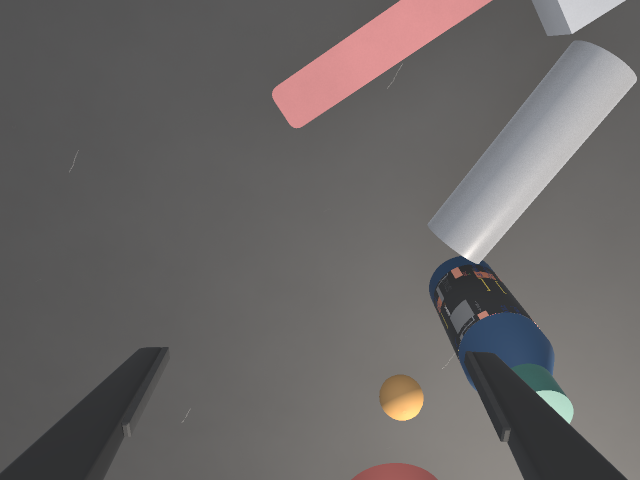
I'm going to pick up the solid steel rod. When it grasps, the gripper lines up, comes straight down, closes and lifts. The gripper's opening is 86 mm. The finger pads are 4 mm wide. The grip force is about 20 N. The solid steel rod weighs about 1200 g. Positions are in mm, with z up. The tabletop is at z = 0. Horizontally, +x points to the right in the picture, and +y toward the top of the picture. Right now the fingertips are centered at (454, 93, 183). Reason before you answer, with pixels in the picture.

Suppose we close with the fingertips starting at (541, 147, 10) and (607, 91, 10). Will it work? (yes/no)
Open fingertips: (468, 106) and (562, 197)
Their height above the table: 10 mm
Way in: clear.
The fingers overlap it by 30 mm from their tips.
Width at the pads: 40 mm
Once gripped, the pads press on it about 5° from head-on.
Weight: about 1200 g
Center of mass: (523, 158), 1 mm horizontally from the middle of where it's gripped
The pads can hold that.
Answer: yes
